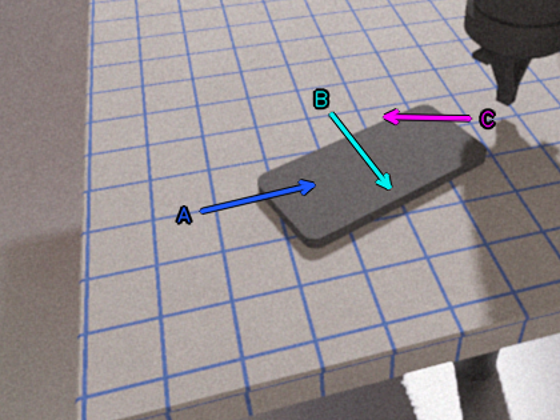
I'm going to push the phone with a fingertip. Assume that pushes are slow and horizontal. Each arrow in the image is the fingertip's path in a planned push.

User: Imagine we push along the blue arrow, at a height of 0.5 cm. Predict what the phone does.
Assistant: It slides along with almost no turn.
